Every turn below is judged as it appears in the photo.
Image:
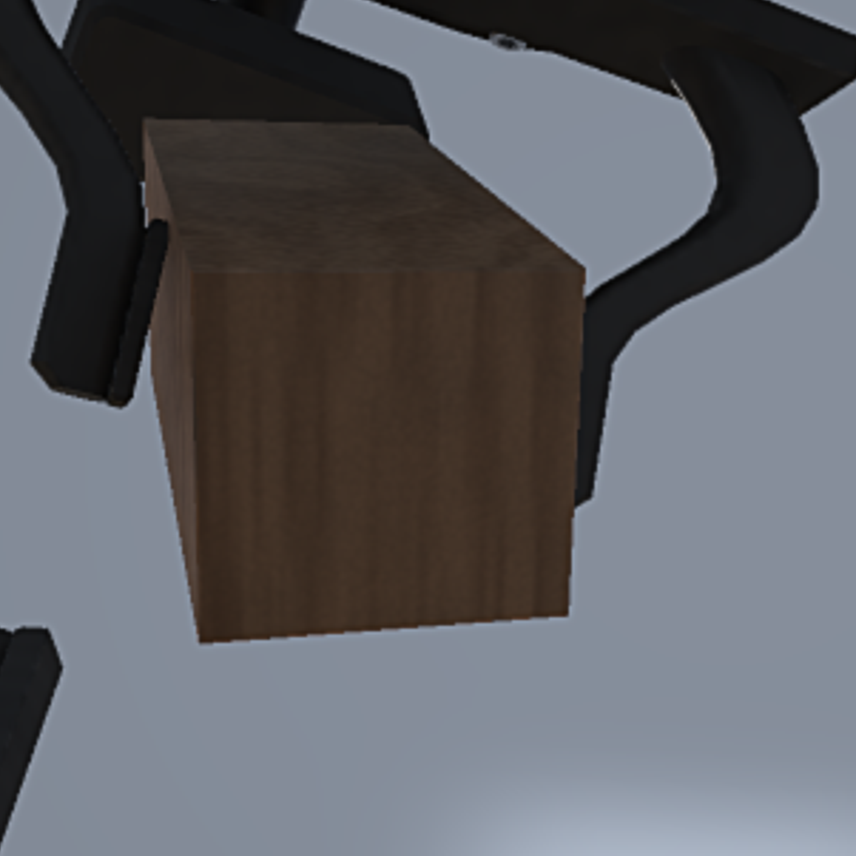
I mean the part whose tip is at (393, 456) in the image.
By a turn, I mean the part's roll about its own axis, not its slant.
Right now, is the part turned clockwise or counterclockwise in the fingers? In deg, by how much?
17° counterclockwise
